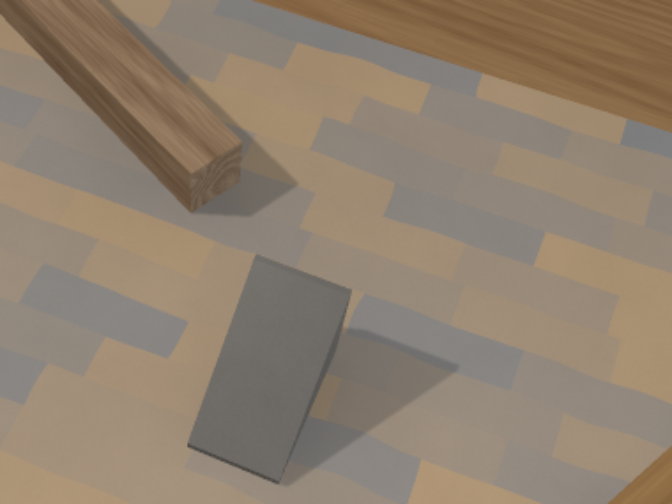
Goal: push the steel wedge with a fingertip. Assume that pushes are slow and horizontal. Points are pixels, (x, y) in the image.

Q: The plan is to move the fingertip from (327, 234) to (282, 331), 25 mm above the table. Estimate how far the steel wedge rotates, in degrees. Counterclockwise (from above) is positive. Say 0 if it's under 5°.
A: 0
